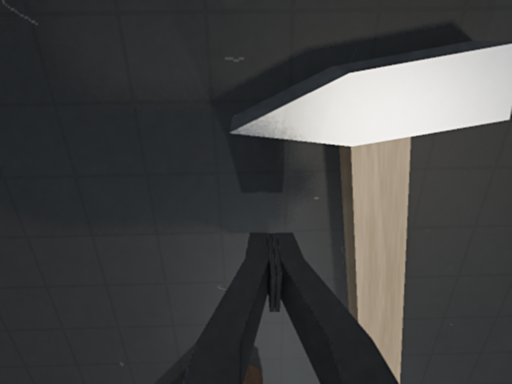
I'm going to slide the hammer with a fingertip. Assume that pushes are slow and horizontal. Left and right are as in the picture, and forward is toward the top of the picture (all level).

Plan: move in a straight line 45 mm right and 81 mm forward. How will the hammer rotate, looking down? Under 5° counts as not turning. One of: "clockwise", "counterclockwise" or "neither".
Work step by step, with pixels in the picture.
The push goes from (270, 249) to (411, 47).
In the picture, it goes mostly up.
The center of mass is at (382, 120). Projected to the push's height, it's at (390, 125).
The push's line passes left of the center of mass.
Pushing up, left of the center of mass, turns it clockwise.
Answer: clockwise
